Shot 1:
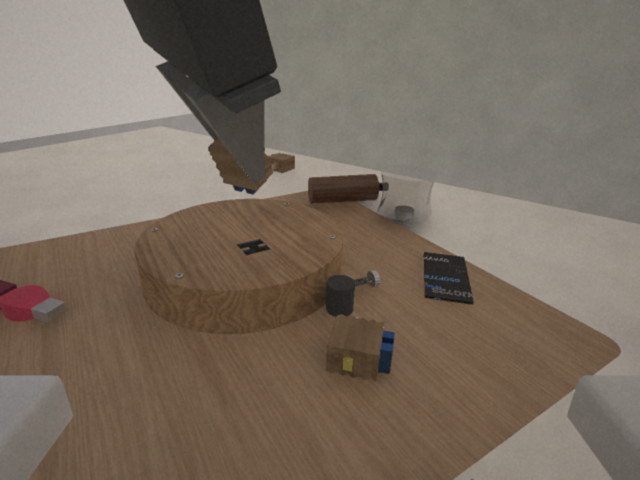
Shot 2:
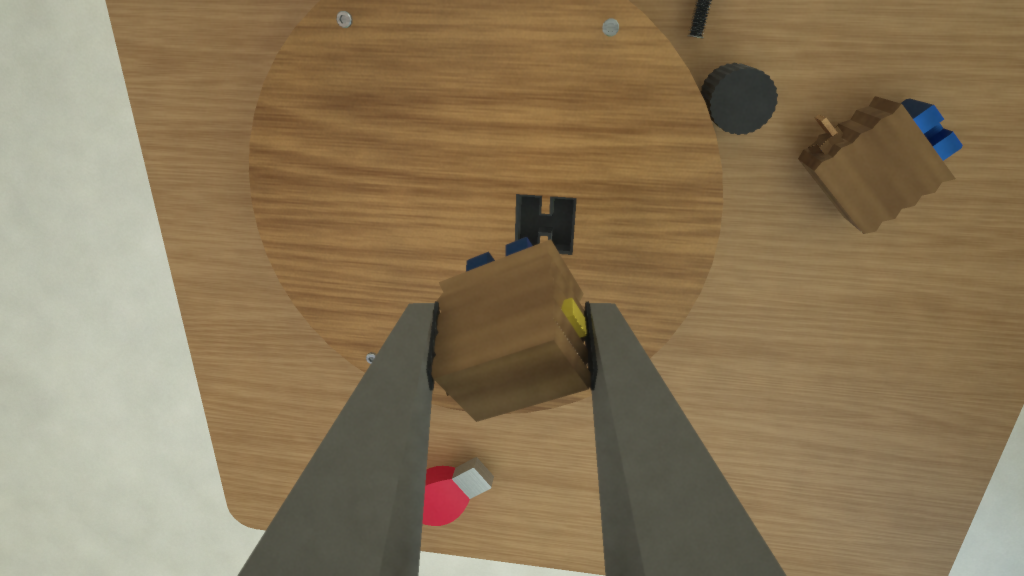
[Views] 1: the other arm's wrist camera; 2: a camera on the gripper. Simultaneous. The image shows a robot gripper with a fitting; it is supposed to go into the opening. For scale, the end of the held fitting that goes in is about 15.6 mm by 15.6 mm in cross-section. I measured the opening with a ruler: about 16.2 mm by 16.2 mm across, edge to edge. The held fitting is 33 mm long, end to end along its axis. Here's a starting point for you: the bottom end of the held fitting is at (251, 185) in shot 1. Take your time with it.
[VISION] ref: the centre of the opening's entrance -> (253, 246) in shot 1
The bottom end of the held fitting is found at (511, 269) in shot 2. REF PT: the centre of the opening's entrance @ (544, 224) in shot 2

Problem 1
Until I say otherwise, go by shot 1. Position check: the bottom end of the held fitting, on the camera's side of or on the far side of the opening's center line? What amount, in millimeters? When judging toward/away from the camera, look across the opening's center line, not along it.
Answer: 4.5 mm to the far side
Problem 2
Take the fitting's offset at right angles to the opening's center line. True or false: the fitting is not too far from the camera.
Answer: False
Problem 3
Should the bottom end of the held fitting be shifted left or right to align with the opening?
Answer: Left
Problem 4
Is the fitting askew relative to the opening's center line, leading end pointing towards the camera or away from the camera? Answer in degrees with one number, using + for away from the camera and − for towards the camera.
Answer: 16
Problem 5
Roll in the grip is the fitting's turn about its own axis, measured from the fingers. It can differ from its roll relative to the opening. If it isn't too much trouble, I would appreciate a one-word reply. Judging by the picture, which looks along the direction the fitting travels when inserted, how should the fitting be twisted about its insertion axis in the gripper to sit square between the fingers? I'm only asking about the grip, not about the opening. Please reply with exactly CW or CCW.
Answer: CW
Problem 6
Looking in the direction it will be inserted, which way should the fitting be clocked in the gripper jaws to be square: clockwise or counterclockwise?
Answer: Clockwise
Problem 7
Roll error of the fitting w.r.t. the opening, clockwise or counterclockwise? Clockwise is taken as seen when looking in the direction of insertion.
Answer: Counterclockwise
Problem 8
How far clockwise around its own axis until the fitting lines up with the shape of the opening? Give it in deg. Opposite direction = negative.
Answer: 27
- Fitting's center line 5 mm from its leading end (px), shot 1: (248, 179)
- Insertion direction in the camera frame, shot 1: [-0.02, 0.89, 0.45]
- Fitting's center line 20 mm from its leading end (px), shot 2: (511, 333)
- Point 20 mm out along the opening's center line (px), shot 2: (537, 247)
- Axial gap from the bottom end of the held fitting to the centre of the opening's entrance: 42.1 mm
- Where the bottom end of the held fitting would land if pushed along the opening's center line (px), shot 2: (532, 216)
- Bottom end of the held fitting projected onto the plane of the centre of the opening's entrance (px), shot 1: (254, 243)
